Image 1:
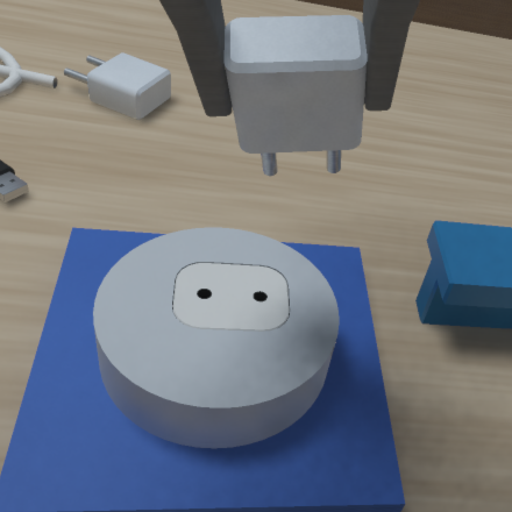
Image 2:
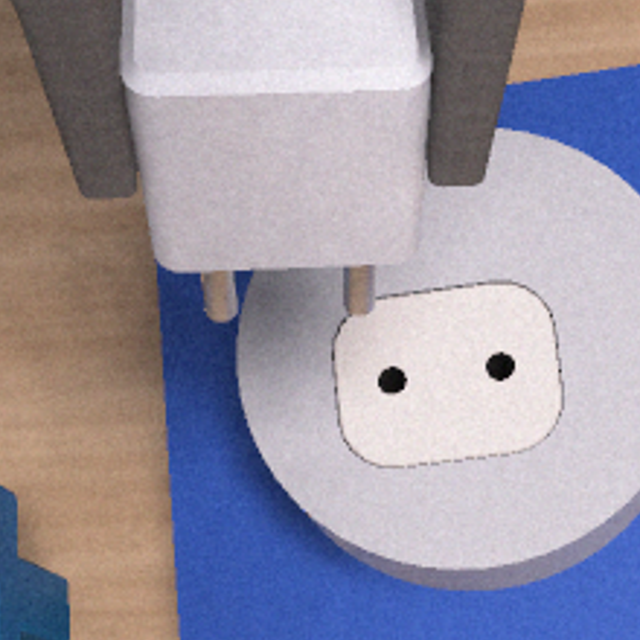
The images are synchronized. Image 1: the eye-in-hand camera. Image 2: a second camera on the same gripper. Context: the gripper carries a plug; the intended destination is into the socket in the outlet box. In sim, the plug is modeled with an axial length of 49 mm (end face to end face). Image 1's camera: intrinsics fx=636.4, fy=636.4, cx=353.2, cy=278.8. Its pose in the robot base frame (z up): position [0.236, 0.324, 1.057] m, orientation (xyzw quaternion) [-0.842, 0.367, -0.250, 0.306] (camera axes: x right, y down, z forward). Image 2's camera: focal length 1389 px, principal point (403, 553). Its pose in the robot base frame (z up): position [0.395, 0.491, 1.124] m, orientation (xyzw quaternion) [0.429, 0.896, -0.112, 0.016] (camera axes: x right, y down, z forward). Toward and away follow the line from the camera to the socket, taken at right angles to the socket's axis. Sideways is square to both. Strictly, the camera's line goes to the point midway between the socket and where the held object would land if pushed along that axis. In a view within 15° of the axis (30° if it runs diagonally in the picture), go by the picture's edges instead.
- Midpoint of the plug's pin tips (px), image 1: (302, 170)
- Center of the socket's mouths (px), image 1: (232, 295)
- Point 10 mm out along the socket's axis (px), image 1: (234, 274)
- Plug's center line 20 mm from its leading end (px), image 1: (299, 124)
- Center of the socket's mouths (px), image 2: (446, 373)
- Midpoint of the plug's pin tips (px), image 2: (290, 308)
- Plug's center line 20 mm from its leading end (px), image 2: (285, 209)
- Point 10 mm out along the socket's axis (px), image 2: (440, 354)
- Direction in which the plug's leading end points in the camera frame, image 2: [-0.04, 0.47, 0.88]
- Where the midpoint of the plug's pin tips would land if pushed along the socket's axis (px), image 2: (350, 413)
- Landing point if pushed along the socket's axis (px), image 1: (282, 287)
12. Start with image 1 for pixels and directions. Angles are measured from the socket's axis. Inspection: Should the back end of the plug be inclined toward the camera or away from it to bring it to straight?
The back end should be inclined 17.5° away from the camera.
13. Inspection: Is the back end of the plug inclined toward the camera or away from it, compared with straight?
The back end is inclined 17.5° toward the camera.
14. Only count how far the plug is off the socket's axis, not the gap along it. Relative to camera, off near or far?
Far
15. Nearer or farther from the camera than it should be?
farther
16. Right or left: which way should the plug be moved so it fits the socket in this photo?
left
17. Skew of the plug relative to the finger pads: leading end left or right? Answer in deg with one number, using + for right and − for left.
0.0
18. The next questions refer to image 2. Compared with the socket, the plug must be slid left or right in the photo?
Right
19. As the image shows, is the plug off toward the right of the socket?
No
